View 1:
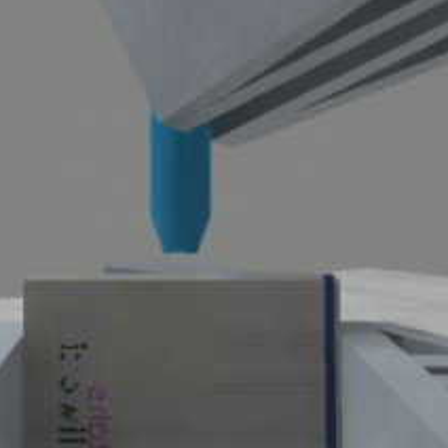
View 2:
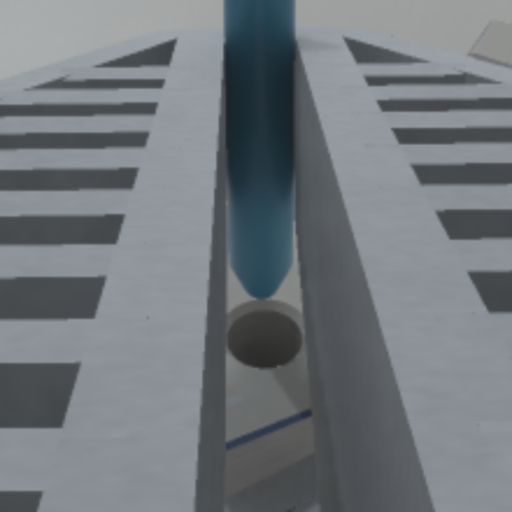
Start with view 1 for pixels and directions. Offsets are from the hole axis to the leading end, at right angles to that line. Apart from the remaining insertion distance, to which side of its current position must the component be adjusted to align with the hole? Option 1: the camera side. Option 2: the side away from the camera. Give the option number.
1
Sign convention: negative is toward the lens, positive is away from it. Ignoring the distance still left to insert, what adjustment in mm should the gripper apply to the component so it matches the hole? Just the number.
-1.1
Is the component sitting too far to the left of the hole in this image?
Yes
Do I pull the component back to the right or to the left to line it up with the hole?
right
